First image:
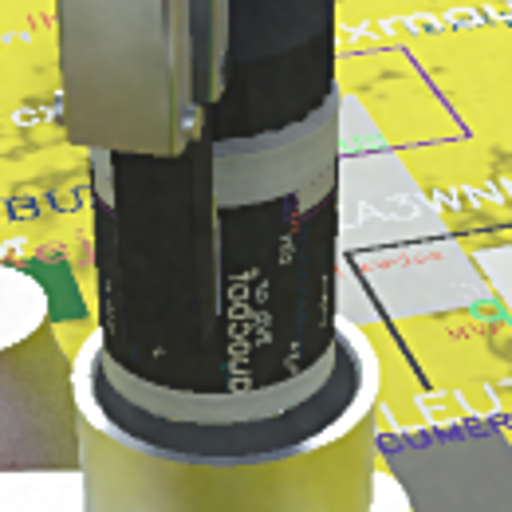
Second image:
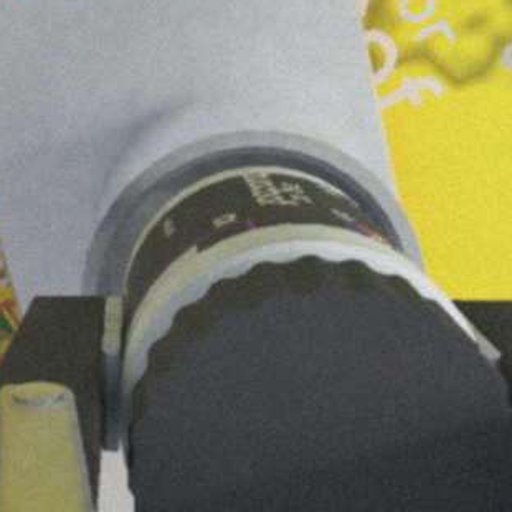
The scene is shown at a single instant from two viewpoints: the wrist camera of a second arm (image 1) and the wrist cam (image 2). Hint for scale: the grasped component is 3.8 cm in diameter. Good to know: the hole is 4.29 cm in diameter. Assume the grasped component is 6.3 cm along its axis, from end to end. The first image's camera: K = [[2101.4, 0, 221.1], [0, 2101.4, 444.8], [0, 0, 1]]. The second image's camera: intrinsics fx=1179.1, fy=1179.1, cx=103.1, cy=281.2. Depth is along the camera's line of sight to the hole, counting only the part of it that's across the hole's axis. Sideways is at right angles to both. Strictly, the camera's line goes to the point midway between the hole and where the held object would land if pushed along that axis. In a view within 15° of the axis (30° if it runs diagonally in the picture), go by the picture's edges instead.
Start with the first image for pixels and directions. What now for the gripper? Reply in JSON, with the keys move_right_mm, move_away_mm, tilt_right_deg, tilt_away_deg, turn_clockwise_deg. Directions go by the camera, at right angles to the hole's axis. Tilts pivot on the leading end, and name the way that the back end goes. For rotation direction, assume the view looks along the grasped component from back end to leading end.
{"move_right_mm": 1.1, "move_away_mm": -0.6, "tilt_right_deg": 0, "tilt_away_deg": 0, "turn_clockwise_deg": 0}
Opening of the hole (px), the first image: (225, 372)
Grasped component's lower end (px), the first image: (218, 362)
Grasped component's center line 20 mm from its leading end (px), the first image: (216, 259)
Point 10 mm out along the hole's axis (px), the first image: (224, 321)
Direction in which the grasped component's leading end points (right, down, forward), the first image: [0.02, 0.79, 0.61]
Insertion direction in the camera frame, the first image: [0.02, 0.79, 0.61]
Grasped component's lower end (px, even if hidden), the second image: (256, 296)
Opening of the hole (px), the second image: (252, 302)
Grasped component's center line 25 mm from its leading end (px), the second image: (276, 349)
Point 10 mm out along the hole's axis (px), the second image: (260, 321)
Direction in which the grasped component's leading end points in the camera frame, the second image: [0.03, -0.25, 0.97]
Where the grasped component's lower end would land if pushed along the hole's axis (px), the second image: (255, 293)
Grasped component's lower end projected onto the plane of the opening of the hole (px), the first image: (218, 370)
